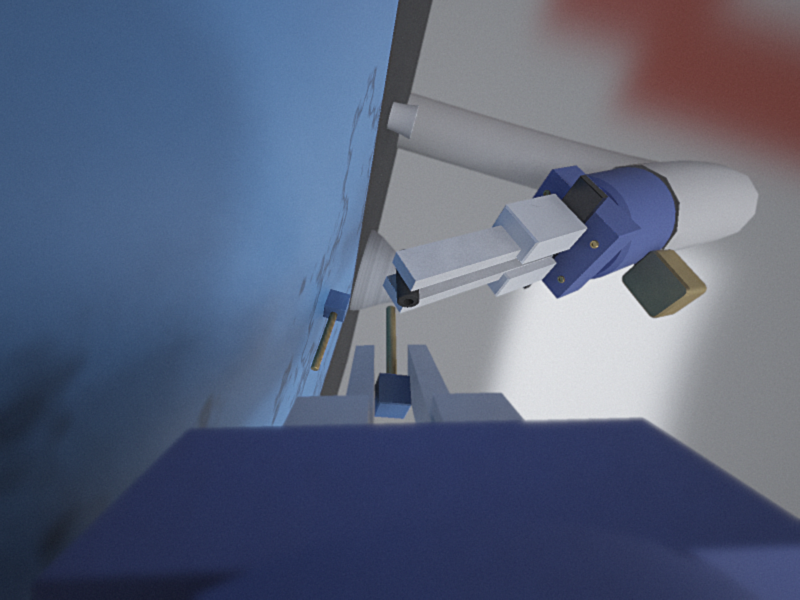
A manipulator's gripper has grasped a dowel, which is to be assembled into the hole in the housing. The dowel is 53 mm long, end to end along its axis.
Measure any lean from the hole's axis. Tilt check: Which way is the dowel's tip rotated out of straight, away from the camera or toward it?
The tip is rotated 6° away from the camera.
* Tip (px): (390, 308)
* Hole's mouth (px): (408, 301)
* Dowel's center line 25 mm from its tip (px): (391, 352)
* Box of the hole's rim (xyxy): [402, 298, 413, 304]
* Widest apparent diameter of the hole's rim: 11 px
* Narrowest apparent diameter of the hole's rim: 6 px
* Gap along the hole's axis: 4.2 mm
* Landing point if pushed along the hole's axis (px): (390, 300)
